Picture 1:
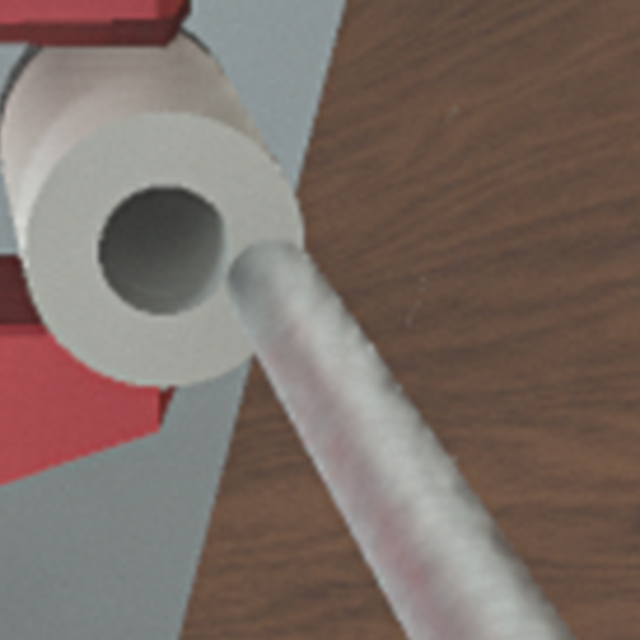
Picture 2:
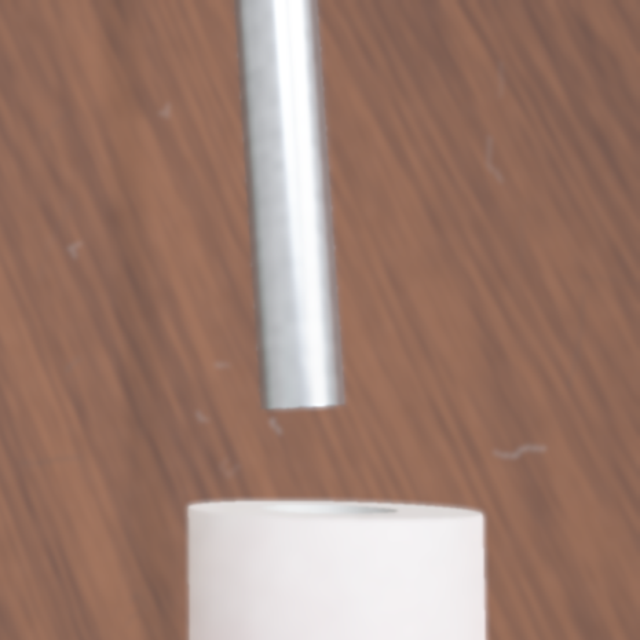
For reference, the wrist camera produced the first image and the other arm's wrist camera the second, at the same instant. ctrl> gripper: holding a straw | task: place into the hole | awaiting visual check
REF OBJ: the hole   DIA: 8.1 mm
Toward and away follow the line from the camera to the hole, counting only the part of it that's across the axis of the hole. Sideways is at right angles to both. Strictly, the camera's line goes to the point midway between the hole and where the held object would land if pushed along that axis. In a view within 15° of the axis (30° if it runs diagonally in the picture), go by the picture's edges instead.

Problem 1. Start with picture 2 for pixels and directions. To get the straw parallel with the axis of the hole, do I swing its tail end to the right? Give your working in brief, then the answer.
Leading end at [302, 407]
20 mm back along its center line: [283, 121]
If it were straight, that would be at [298, 121]
The difference has a component of 14.9 px to the left
At about 15.24 px/mm, that's 14.9 / 15.24 = 1.0 mm
Its tail end leans asin(1.0 / 20) = 3° that way, so its leading end points to the right
=> Yes

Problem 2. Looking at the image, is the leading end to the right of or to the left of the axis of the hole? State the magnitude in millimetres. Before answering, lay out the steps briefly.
Leading end at [302, 407], hole at [328, 509]
Gap along the axis ≈ 6.6 mm
Pushed straight in, it lands at [303, 503]
Its miss has a component of 24.0 px to the left
Scale that way ≈ 16.19 px/mm
Offset = 24.0 / 16.19 = 1.5 mm
=> 1.5 mm left

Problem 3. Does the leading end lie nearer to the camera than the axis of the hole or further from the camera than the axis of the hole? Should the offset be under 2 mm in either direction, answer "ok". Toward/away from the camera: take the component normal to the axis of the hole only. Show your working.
Picture 2: leading end at [302, 407], hole at [328, 509]
Picture 1: leading end at [272, 285], hole at [164, 250]
Let g be the gap along the axis, d the offset away from picture 2's camera, and s the offset to the right in picture 2
s ≈ -1.5 mm
In picture 2 it looks 7.0 mm out along the axis: 1.0 g + 0.07 d = 7.0
In picture 1 it looks 5.2 mm across the axis (right is positive): 0.75 d - 0.66 s = 5.2
Solving: g = 6.6 mm, d = 5.6 mm
=> Further

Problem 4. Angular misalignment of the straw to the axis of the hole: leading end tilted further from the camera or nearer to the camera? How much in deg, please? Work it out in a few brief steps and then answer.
Leading end at [302, 407]
20 mm back along its center line: [283, 121]
If it were straight, that would be at [298, 121]
The difference has a component of 1.7 px nearer to the camera
At about 4.21 px/mm, that's 1.7 / 4.21 = 0.4 mm
Its tail end leans asin(0.4 / 20) = 1° that way, so its leading end points further from the camera
=> 1° further

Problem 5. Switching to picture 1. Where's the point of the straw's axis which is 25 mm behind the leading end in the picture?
[332, 383]

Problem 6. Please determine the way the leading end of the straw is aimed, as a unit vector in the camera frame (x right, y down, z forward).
[-0.02, -0.10, 0.99]

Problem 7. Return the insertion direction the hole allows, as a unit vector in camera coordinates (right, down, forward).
[-0.02, -0.16, 0.99]

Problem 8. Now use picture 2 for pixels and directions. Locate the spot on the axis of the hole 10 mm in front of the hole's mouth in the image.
[325, 351]

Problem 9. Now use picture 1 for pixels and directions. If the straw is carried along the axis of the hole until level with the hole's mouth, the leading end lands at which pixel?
[259, 257]

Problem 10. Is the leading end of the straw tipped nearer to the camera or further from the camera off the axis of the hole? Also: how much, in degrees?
3° further

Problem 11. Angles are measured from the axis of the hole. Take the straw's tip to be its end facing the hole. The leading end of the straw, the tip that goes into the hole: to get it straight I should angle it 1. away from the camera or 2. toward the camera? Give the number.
2

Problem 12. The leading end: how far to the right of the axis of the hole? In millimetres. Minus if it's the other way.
+5.1

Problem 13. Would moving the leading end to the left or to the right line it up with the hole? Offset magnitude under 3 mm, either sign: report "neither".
Left
